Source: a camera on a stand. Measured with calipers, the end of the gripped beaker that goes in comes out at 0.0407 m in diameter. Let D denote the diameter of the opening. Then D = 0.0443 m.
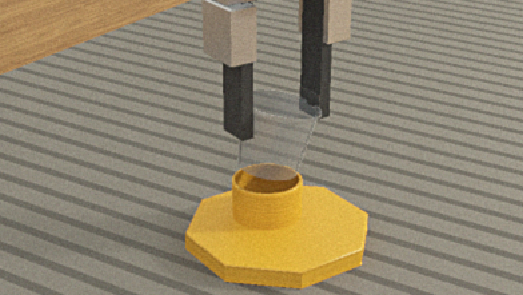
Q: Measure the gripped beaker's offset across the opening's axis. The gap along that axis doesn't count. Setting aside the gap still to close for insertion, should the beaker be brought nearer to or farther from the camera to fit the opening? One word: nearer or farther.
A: farther
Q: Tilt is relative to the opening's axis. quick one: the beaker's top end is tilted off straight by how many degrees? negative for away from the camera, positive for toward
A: -4°
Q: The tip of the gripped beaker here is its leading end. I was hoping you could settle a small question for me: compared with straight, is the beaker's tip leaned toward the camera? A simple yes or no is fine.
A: Yes
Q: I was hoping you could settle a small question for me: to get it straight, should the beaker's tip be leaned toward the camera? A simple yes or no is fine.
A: No
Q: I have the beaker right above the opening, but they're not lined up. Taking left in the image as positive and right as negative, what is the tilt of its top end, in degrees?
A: -11°
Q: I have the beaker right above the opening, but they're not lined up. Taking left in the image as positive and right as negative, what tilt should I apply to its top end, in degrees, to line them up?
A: 11°
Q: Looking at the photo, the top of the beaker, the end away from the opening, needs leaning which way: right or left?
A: left
